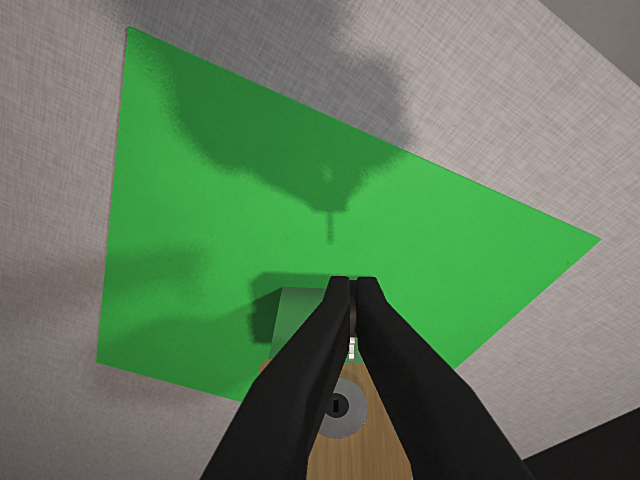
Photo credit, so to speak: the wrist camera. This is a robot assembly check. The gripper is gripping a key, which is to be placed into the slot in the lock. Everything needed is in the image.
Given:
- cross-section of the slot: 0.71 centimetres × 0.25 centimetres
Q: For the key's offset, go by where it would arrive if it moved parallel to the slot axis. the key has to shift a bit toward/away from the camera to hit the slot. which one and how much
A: toward, 8.0 mm
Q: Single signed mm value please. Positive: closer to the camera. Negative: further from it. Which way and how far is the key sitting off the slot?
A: -8.0
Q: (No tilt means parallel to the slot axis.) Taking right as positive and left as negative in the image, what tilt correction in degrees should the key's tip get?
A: -2°
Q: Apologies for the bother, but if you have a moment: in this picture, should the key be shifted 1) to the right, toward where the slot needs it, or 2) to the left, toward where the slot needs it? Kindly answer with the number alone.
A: 2
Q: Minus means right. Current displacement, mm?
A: -5.7 mm
